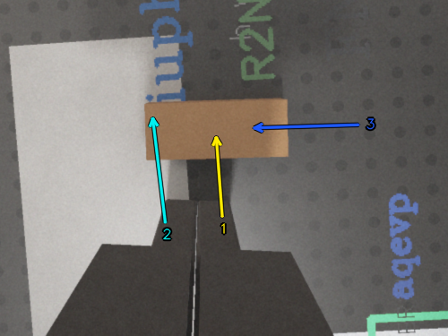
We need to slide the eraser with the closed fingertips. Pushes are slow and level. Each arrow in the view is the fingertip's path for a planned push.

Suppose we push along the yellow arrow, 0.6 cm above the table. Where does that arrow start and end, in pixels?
From [222, 216] to [216, 137]

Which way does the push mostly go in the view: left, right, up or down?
up

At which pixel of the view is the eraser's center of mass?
[215, 128]

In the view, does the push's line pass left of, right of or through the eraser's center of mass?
Through it

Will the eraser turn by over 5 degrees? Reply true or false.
false
